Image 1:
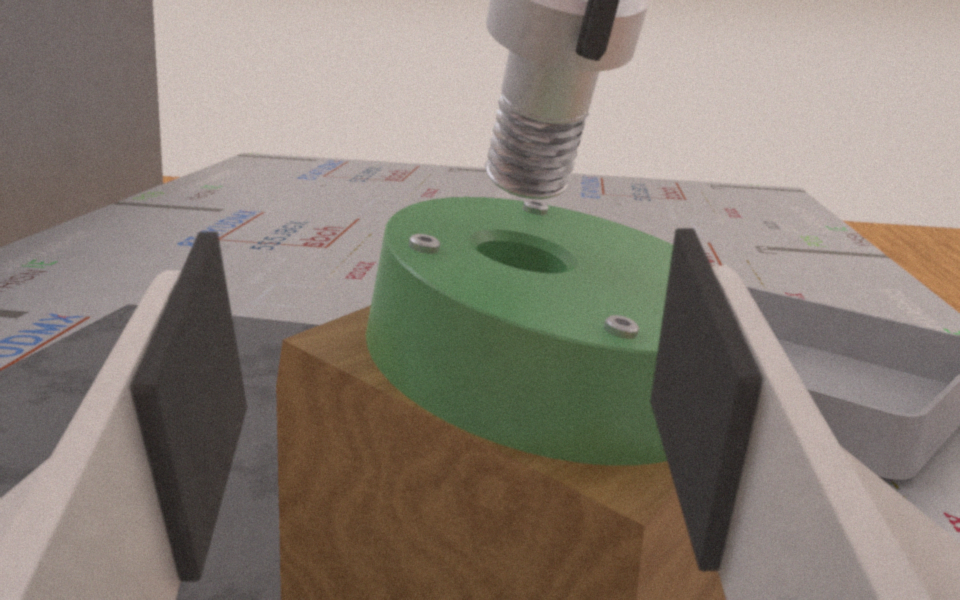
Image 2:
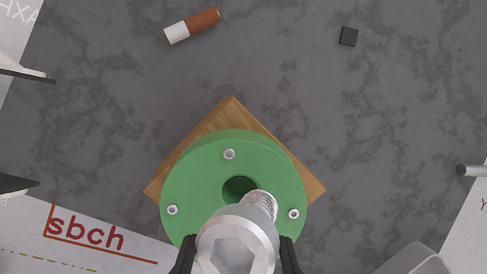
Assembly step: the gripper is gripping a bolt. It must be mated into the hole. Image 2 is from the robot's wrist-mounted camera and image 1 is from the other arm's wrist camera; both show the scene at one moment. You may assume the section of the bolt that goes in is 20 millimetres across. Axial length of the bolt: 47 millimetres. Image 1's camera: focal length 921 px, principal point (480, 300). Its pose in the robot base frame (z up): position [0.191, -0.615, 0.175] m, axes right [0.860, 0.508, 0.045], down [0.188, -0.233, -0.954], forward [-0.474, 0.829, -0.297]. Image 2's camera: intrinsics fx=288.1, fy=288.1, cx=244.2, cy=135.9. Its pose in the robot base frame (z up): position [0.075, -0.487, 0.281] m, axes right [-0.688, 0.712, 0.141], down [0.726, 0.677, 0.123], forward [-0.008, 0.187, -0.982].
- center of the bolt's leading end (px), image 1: (526, 176)
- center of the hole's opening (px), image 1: (523, 250)
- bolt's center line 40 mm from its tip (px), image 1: (566, 9)
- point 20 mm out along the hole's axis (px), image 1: (544, 165)
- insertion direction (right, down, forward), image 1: [-0.21, 0.90, 0.38]
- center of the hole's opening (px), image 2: (239, 194)
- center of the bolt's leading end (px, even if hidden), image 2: (259, 206)
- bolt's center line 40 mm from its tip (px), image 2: (237, 247)
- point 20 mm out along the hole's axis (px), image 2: (239, 212)
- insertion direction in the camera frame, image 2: [-0.01, -0.26, 0.97]
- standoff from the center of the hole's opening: 14.1 mm
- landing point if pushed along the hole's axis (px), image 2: (258, 194)
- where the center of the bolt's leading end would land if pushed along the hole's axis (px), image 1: (512, 233)

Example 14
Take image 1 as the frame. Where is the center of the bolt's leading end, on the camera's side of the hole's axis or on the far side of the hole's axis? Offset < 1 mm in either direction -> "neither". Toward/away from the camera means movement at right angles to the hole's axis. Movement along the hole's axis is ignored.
far side

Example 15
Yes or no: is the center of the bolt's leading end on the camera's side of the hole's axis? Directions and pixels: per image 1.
no

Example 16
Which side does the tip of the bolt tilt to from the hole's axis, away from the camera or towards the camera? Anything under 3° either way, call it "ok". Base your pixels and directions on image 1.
away

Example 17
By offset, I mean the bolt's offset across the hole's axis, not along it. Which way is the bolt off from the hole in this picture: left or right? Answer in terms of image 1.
left

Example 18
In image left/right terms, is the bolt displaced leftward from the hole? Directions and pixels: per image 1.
Yes

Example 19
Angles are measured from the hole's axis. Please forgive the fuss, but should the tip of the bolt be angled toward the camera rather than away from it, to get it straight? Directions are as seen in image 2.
Yes

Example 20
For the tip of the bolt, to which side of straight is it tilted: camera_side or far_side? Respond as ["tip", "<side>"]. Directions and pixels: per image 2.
["tip", "far_side"]
